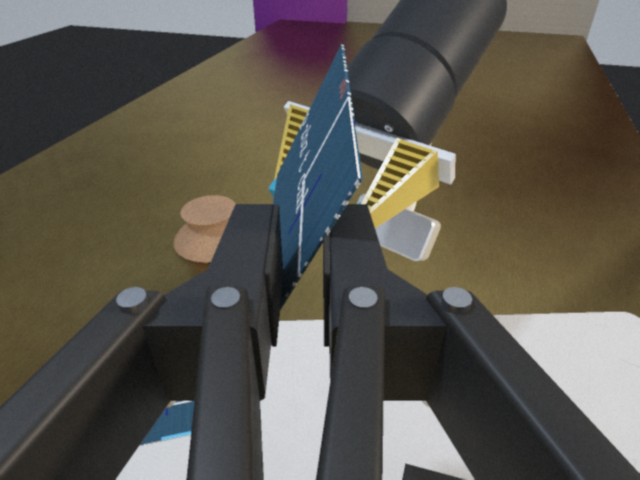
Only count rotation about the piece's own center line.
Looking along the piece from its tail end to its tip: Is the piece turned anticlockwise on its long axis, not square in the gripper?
No
